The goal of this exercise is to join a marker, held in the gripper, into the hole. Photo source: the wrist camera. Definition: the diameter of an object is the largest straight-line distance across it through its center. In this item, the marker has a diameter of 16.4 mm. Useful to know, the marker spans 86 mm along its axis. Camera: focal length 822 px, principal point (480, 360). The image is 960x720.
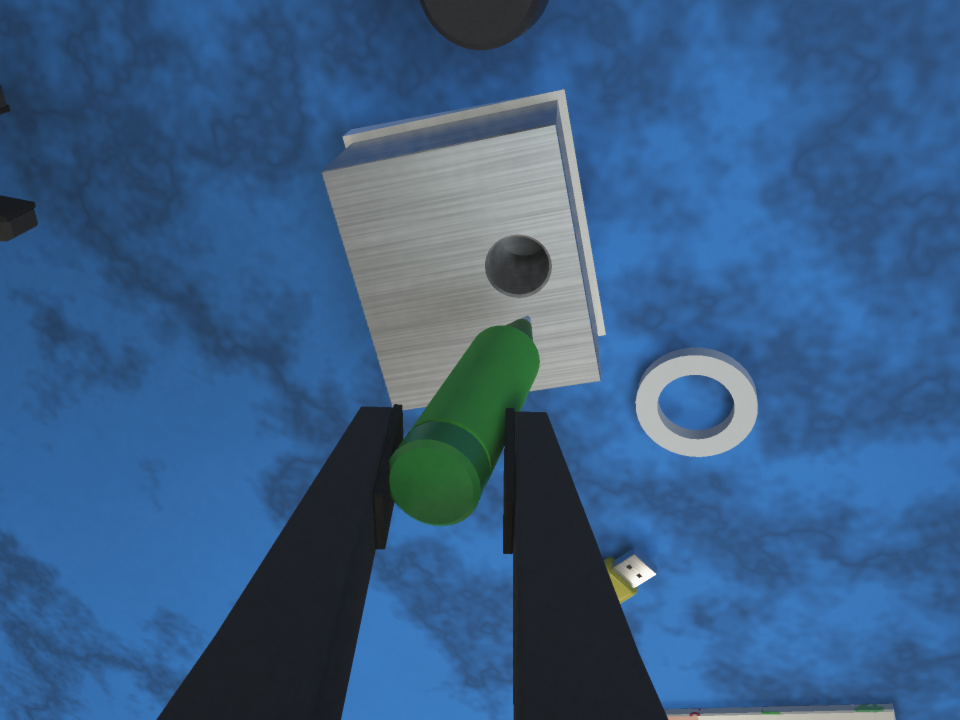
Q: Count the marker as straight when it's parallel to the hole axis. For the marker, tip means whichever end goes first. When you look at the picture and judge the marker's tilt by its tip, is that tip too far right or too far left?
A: The tip is too far right.
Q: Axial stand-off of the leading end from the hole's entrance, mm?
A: 18 mm
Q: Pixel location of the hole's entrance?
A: (518, 266)
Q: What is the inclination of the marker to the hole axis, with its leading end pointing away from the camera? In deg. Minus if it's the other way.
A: 4
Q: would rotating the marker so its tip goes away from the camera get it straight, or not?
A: no
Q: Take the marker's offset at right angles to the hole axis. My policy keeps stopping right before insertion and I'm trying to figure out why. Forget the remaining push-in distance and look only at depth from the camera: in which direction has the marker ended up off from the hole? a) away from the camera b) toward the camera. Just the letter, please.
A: a
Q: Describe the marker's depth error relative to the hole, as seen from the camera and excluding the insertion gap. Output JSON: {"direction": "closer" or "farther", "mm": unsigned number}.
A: {"direction": "farther", "mm": 7}
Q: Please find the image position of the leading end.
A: (527, 318)
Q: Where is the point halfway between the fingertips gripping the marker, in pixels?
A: (454, 430)
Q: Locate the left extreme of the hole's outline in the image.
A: (487, 263)
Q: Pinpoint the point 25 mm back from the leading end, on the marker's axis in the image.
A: (507, 353)
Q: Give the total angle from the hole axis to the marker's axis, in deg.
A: 9
